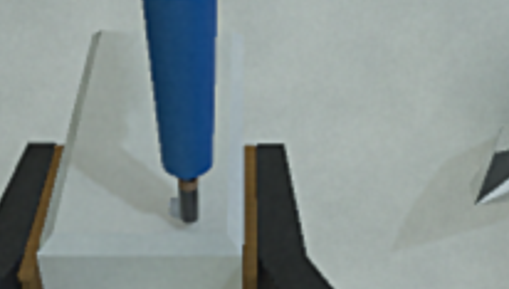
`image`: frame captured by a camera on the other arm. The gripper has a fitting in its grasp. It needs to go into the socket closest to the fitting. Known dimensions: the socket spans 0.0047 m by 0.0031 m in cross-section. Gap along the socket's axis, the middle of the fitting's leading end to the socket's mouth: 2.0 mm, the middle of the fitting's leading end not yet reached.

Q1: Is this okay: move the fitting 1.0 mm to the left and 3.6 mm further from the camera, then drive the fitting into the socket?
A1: Yes. It's already straight, so go ahead.
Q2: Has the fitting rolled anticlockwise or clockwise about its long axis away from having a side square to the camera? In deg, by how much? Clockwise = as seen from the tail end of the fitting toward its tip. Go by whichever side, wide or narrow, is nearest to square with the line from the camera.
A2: Unclear from this view: somewhere between 16.0° clockwise and 12.0° anticlockwise. I'd look again from closer, or from another side.
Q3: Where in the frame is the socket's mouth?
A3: [181, 206]
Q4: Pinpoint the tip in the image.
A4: [189, 213]
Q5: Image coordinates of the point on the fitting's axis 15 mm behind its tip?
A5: [185, 115]
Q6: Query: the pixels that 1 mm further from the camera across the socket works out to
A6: 5.1
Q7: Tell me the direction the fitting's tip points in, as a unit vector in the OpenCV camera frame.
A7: [-0.02, 0.76, 0.65]
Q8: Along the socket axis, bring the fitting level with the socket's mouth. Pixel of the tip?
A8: [190, 224]
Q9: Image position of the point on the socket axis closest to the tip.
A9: [181, 195]
